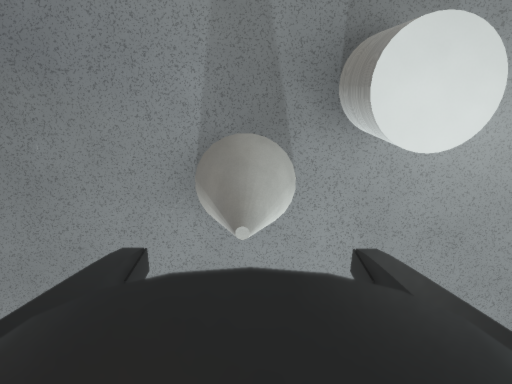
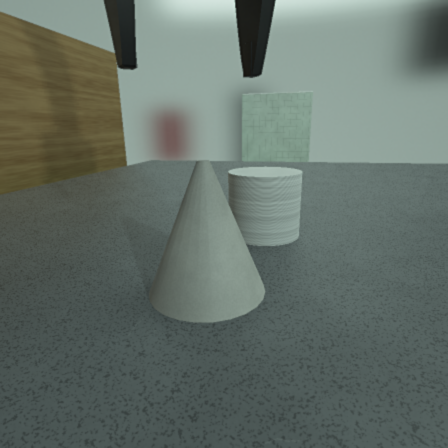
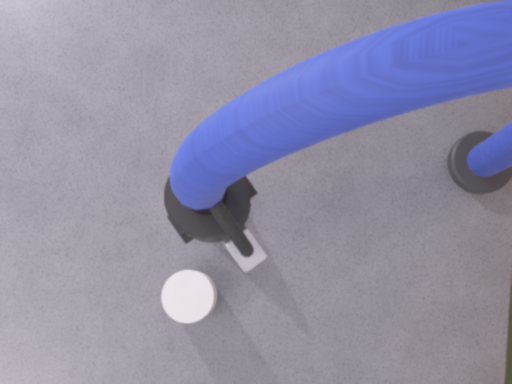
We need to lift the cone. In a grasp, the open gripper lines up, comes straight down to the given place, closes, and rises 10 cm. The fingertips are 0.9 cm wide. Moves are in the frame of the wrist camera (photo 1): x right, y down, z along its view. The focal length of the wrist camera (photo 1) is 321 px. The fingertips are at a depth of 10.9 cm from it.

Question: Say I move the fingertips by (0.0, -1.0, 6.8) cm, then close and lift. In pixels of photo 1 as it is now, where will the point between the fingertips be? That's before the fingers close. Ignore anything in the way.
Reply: (252, 216)

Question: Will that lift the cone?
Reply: Yes
